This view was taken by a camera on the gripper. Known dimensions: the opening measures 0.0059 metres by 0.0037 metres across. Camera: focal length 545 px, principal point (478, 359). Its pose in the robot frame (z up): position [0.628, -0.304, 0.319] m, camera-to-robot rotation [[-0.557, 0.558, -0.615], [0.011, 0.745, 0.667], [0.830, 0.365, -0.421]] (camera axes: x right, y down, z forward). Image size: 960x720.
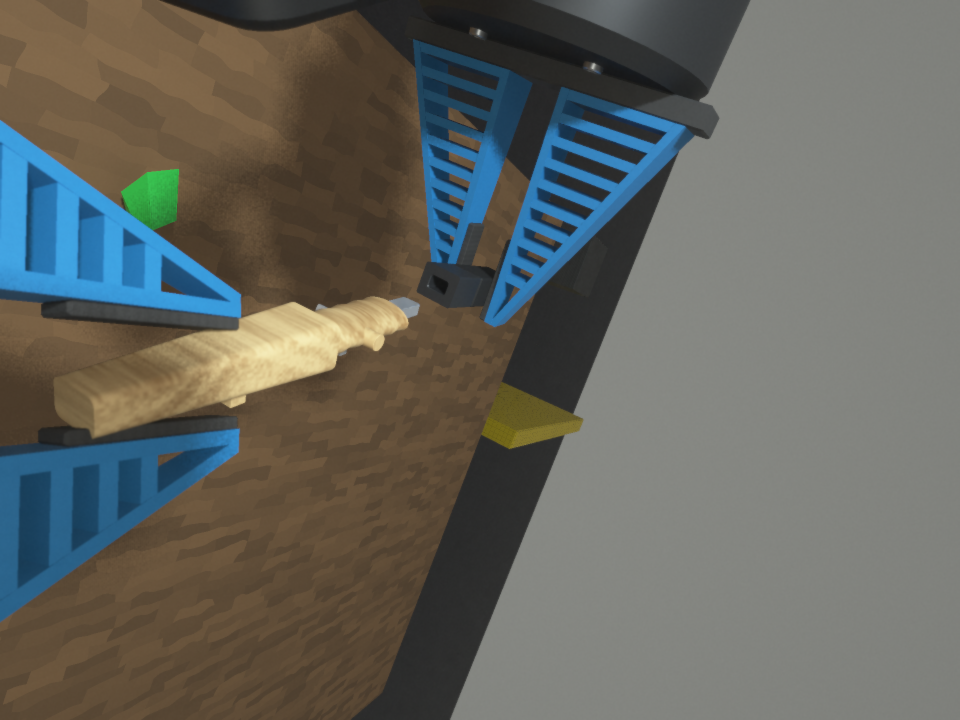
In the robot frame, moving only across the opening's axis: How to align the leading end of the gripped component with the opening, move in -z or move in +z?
-z
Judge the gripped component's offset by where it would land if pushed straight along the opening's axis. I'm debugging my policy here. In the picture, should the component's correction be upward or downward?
Upward
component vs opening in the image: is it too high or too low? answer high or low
low
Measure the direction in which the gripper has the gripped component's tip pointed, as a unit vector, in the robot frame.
[-0.92, 0.39, -0.08]
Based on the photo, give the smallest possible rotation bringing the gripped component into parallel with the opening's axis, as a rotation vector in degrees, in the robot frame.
[1, 2, -8]
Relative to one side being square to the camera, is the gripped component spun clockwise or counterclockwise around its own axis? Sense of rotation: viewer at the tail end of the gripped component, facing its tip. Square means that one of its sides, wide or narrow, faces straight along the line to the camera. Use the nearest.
Clockwise
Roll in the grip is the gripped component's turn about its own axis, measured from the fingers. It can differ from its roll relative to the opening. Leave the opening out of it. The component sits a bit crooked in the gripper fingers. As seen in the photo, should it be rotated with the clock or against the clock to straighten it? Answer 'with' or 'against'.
against
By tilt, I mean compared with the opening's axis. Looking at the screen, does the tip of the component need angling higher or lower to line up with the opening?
Lower
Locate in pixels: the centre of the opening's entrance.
(437, 284)
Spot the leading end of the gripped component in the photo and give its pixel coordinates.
(411, 305)
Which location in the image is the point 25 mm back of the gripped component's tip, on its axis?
(349, 324)
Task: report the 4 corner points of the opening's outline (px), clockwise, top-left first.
(431, 274), (448, 283), (443, 295), (427, 286)
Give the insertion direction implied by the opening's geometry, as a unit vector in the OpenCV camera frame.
[0.45, -0.11, 0.89]
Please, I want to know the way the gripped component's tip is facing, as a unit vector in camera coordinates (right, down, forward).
[0.45, -0.25, 0.86]
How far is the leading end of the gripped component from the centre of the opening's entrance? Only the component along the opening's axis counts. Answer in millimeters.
13.4 mm
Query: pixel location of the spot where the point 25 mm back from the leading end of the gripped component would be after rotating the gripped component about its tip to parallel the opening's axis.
(348, 308)
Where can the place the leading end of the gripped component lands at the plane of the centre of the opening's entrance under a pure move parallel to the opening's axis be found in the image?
(437, 304)
